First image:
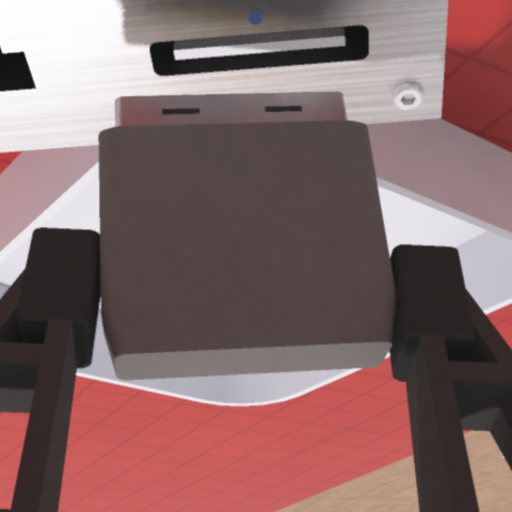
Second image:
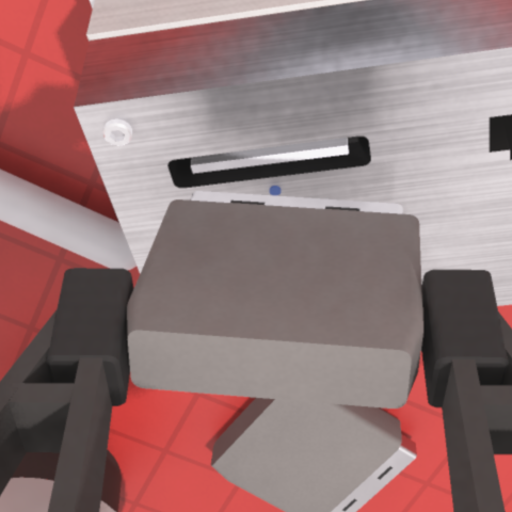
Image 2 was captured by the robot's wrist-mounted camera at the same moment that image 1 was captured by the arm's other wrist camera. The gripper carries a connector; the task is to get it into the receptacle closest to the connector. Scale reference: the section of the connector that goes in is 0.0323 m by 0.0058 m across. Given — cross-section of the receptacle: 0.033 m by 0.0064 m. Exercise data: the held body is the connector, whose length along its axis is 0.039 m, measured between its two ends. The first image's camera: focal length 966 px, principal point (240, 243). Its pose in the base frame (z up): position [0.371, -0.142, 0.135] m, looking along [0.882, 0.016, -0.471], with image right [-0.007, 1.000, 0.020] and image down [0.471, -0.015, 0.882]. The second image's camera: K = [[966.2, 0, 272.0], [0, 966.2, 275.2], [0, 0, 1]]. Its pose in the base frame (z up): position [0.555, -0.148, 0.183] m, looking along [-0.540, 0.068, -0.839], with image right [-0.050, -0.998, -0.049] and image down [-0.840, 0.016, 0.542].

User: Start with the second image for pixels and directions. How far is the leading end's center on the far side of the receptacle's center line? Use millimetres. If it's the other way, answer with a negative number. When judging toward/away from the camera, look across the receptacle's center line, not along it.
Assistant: -1
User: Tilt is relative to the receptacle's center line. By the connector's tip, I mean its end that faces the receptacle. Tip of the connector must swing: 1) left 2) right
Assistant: 1
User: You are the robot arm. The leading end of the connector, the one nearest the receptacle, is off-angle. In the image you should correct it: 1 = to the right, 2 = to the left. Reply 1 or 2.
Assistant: 2
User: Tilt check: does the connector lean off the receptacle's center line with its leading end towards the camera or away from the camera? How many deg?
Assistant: away, 15 degrees
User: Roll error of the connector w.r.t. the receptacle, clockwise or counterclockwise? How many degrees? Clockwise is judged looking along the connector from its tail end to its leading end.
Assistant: clockwise, 10 degrees
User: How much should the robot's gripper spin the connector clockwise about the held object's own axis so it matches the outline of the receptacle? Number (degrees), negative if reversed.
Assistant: -10
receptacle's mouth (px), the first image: (259, 51)
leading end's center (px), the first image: (229, 104)
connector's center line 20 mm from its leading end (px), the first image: (240, 227)
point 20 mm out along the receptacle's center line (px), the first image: (260, 139)
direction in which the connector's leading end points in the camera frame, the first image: [-0.08, -0.88, 0.46]
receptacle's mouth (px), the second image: (269, 162)
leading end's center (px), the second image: (296, 212)
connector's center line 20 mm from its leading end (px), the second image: (283, 284)
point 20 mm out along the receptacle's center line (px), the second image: (267, 251)
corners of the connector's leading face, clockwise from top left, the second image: (191, 189), (403, 203), (400, 236), (192, 222)
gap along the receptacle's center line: 12 mm
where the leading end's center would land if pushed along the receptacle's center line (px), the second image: (295, 160)
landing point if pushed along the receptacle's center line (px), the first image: (230, 52)
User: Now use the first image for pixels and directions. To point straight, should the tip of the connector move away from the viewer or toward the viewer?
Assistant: away
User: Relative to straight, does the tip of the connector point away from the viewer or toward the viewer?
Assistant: toward
